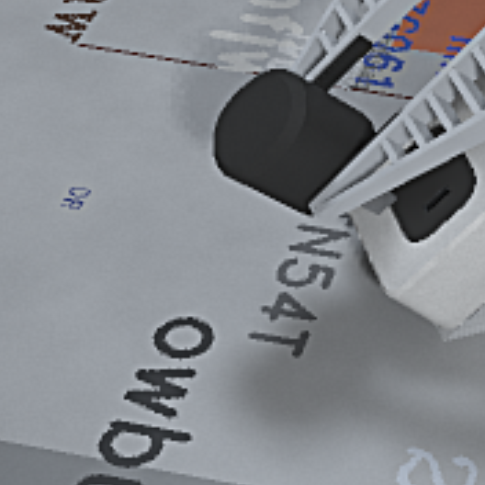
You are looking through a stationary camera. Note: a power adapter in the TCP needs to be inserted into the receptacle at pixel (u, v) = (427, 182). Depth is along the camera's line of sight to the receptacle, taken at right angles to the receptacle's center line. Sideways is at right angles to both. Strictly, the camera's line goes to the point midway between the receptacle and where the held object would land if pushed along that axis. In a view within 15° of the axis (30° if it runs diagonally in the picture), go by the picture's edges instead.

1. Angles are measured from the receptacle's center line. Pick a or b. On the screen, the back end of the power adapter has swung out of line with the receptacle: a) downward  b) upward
a
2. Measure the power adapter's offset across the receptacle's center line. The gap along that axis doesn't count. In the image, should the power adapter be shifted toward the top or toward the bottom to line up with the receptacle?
Toward the top
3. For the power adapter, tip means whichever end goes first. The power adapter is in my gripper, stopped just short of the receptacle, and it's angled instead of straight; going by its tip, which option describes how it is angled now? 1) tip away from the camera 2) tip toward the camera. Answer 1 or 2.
1
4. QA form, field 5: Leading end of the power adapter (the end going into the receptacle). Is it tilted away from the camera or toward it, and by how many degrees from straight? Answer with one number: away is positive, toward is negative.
6°
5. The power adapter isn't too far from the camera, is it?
Yes, it is.
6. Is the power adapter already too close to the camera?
No
